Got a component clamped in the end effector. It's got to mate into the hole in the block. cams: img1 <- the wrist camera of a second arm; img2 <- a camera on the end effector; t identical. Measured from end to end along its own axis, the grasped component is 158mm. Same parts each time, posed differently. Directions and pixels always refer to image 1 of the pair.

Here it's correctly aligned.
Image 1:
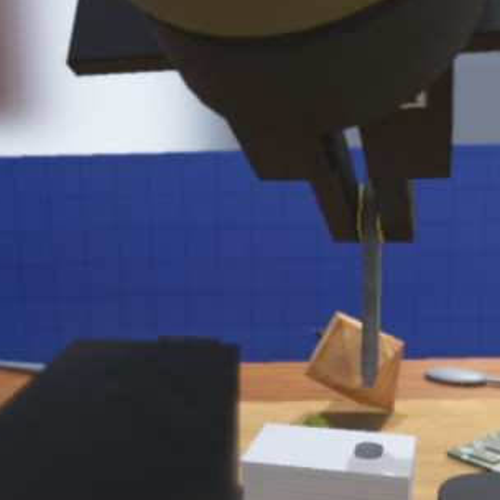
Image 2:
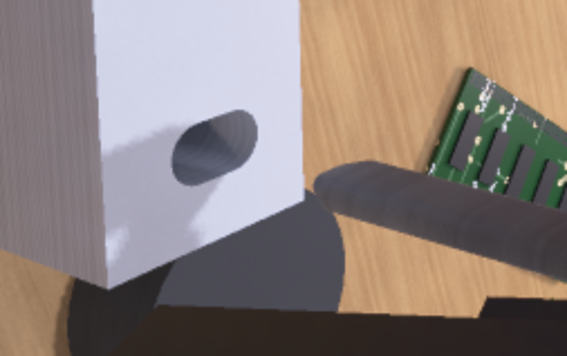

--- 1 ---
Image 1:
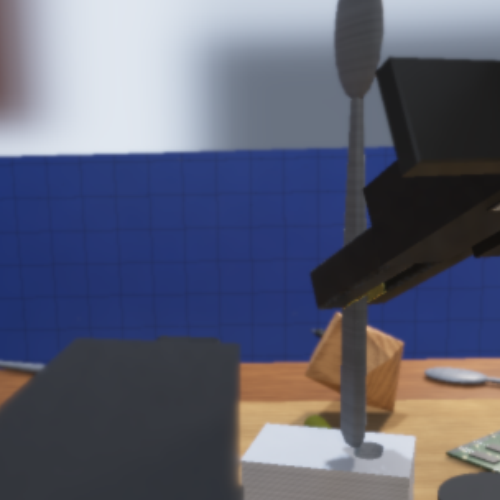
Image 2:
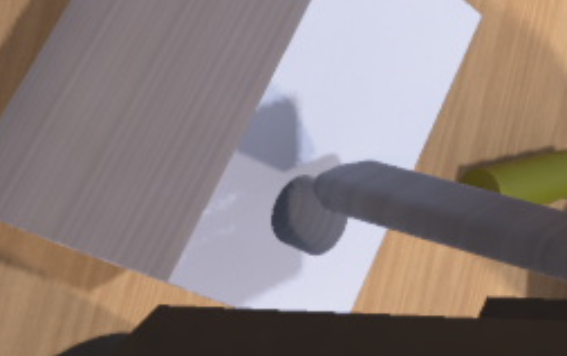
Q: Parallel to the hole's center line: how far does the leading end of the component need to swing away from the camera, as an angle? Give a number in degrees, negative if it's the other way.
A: 0.0
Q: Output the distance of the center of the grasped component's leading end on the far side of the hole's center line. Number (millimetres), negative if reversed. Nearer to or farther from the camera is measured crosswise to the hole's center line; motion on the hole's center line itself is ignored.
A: -1.9
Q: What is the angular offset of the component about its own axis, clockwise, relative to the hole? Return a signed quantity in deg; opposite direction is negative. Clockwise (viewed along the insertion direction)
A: -38.5
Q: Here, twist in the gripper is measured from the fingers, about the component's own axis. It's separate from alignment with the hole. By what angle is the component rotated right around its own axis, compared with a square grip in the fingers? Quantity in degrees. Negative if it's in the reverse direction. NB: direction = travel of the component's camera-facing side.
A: 0.0
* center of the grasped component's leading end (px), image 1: (352, 444)
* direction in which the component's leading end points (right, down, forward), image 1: [0.02, 0.98, 0.20]

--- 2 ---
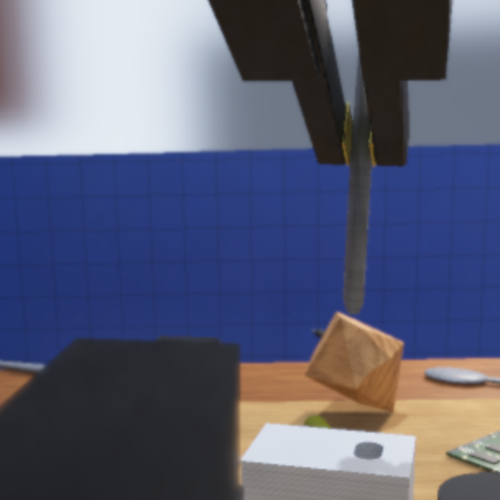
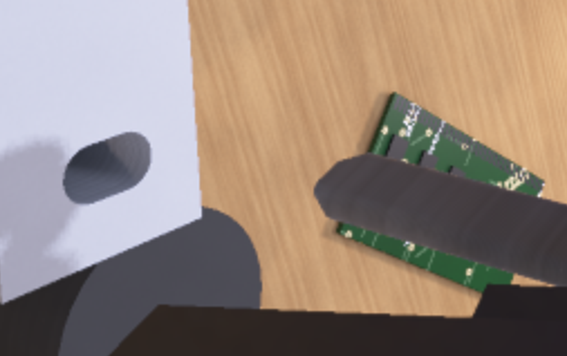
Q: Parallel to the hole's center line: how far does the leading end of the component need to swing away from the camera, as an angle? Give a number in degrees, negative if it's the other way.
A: -0.8
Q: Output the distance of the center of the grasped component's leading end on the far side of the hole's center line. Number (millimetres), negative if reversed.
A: 1.0
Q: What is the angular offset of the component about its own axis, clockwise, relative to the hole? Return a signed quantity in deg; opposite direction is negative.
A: -22.1
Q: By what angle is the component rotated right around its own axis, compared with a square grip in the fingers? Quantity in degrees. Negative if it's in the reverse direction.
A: 21.8
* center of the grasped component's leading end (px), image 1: (352, 312)
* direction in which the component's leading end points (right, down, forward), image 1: [-0.02, 0.97, 0.22]

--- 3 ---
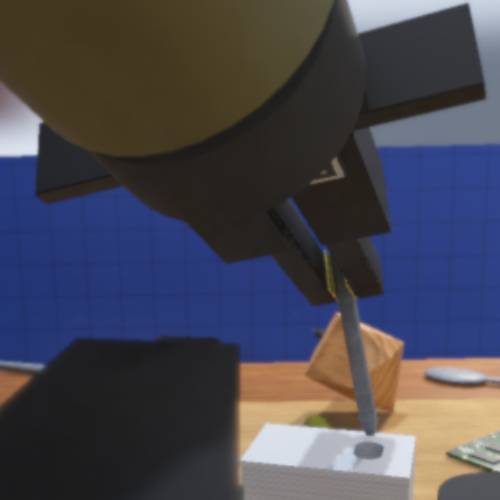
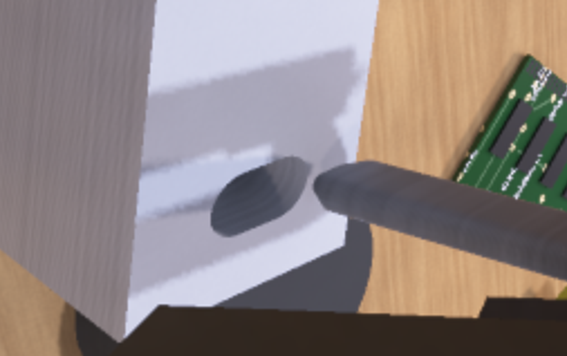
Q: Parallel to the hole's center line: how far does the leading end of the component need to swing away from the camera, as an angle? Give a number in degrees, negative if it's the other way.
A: 4.8
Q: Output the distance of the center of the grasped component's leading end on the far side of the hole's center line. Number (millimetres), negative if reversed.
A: 10.1
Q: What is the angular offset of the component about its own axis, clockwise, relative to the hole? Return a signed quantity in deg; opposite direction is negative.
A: 0.0
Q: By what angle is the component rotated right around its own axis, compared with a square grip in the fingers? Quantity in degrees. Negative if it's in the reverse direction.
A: 0.0
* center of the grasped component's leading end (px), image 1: (371, 433)
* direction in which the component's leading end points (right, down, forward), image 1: [0.19, 0.98, 0.08]
